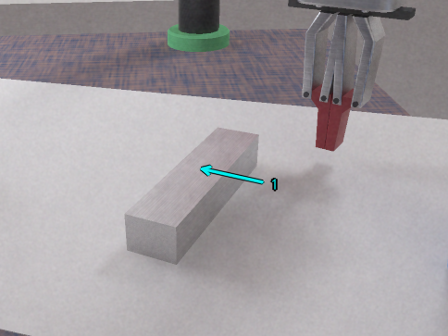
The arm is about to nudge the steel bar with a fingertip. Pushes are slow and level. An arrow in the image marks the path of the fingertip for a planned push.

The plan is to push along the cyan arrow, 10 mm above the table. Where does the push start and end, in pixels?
From (262, 182) to (202, 168)

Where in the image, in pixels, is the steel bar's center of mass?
(200, 186)

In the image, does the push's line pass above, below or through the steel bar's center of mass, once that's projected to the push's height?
Above it

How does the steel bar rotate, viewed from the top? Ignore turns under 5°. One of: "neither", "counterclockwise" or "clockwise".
counterclockwise
